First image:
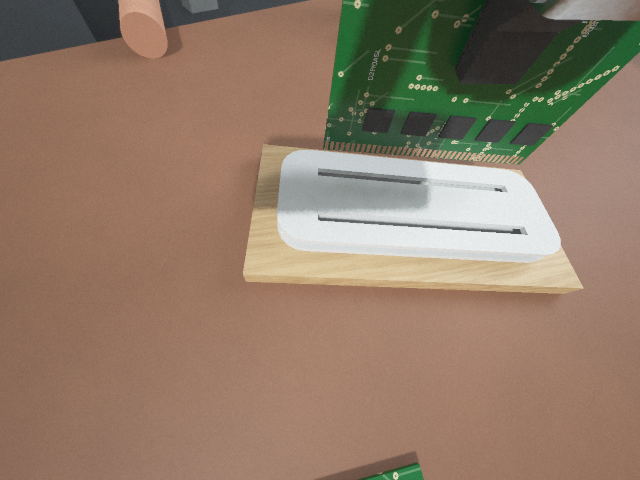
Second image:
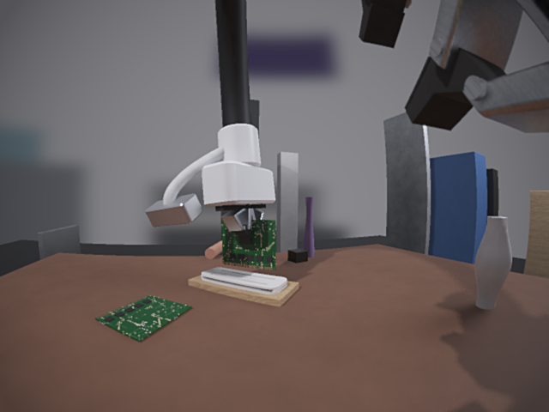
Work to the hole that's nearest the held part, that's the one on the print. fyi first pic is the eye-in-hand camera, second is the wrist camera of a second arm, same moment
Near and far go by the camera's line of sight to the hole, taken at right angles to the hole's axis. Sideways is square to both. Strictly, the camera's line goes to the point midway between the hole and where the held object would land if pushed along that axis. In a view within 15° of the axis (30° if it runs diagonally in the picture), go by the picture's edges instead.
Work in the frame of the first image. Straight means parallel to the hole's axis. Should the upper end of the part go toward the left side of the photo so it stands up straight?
No

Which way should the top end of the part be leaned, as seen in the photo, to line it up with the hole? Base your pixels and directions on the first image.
Right

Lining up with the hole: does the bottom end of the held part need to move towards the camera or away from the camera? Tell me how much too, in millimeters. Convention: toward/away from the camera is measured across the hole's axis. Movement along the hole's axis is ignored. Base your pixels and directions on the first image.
Towards, 4.0 mm

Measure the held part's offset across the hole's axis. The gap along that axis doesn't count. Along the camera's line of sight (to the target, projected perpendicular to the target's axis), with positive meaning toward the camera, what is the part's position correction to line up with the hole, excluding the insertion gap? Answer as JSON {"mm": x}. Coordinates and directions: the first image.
{"mm": 4.0}

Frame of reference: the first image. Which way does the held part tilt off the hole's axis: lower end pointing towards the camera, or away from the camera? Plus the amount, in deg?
0°
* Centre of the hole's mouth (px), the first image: (416, 180)
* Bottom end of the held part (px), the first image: (424, 156)
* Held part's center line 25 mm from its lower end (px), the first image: (462, 92)
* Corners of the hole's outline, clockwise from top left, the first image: (318, 168), (504, 185), (508, 192), (317, 175)
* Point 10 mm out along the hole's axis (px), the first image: (428, 162)
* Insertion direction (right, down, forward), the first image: [-0.13, 0.47, 0.87]
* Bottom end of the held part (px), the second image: (247, 267)
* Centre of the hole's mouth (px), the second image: (246, 274)
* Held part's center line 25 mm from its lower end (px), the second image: (247, 249)
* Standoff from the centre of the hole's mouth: 8.8 mm
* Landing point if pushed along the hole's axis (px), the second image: (247, 273)
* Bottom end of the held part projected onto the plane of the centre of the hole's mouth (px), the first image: (414, 171)

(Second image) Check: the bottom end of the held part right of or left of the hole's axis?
Right

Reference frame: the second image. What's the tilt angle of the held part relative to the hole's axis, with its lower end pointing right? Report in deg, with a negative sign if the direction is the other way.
+1

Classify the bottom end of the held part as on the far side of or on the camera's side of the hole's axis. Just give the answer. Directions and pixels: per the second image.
Far side

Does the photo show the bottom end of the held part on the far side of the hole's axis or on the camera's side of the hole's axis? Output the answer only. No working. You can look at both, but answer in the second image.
Far side
